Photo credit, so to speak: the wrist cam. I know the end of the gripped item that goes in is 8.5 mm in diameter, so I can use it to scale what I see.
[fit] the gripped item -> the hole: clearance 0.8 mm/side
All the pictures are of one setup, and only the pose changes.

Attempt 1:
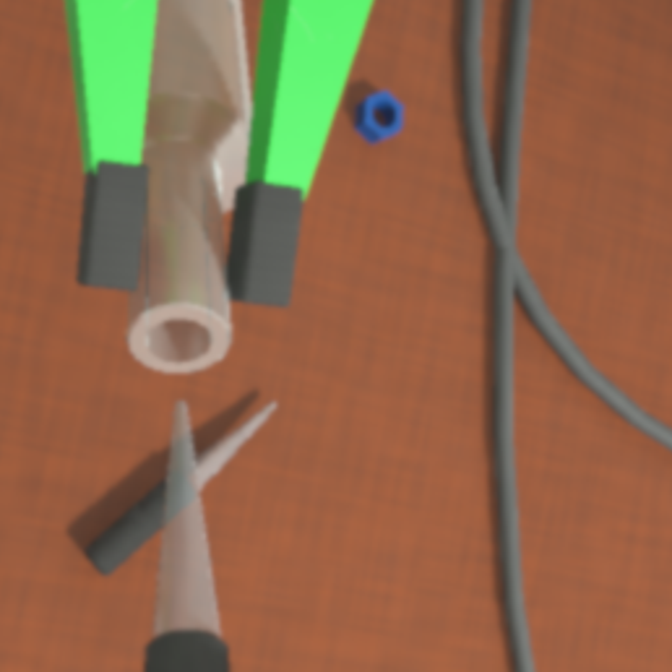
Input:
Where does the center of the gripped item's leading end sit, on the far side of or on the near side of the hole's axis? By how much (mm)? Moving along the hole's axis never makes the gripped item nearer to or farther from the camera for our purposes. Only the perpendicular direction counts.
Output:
0.0 mm
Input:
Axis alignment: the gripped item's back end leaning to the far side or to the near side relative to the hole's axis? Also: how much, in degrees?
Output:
0.0°
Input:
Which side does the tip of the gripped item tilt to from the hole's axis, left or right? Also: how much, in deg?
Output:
0.0°

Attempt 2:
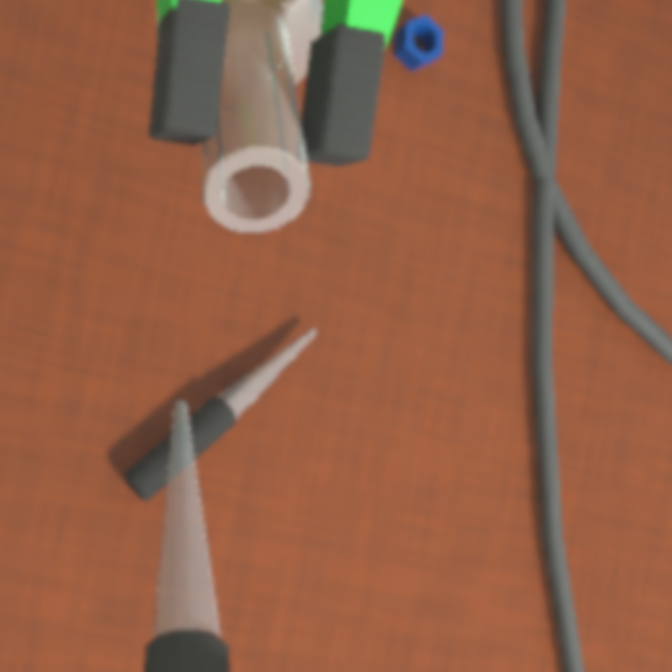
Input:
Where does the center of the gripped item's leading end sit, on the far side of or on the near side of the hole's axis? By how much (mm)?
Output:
14.0 mm to the far side
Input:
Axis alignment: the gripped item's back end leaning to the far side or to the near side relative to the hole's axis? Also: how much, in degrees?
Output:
0.0°
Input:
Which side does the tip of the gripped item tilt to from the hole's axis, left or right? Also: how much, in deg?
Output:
0.0°

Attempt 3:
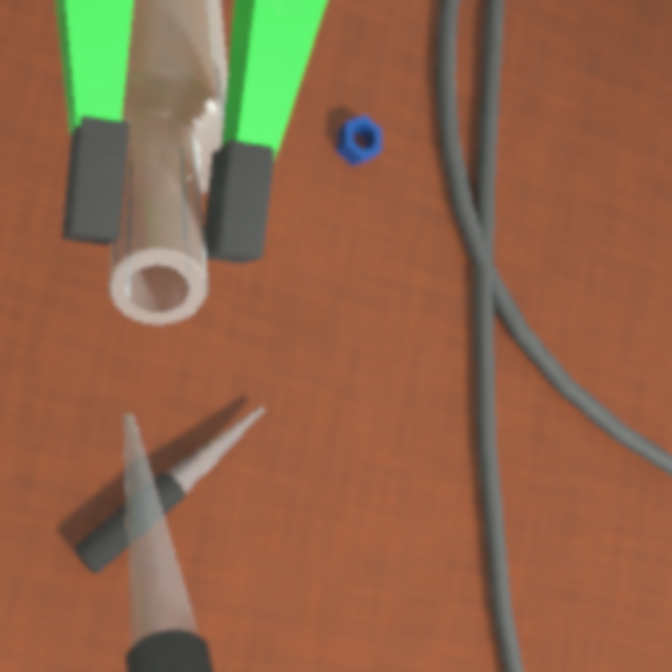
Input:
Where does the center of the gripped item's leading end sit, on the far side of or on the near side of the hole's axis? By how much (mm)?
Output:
3.1 mm to the far side
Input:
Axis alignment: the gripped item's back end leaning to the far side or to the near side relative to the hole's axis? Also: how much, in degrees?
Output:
1.4° to the far side
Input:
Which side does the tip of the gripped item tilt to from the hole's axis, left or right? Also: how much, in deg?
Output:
8.0° left

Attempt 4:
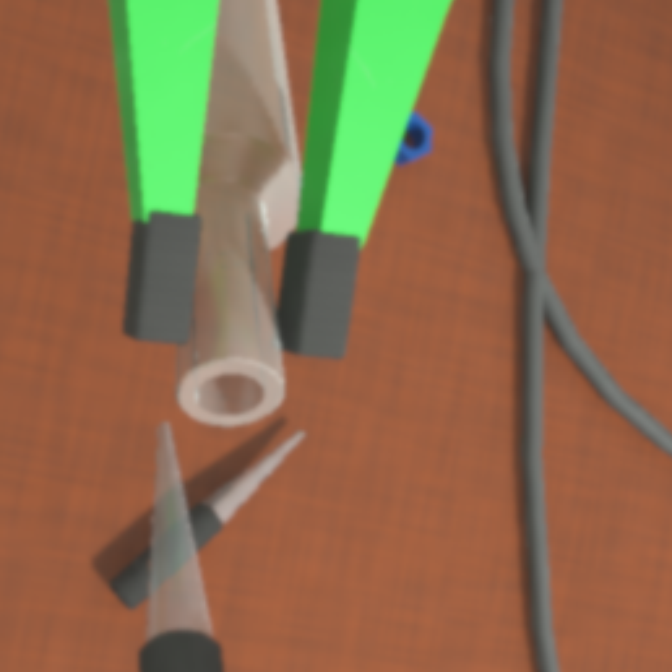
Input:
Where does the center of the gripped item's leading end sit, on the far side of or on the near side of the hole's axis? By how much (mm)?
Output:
4.5 mm to the far side
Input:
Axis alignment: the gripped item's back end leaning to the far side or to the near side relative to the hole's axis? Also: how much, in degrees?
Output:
5.8° to the near side
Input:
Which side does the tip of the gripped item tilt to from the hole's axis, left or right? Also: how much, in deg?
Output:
2.8° left

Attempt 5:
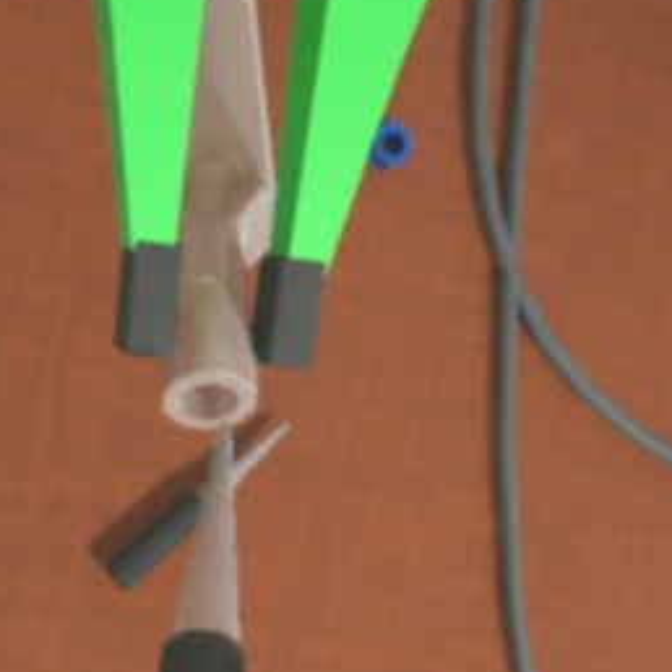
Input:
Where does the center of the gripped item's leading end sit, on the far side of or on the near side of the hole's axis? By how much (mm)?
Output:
9.4 mm to the near side
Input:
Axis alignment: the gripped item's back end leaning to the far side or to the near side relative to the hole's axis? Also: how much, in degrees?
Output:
7.1° to the near side
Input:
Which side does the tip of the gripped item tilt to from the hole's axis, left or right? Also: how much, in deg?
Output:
6.5° right
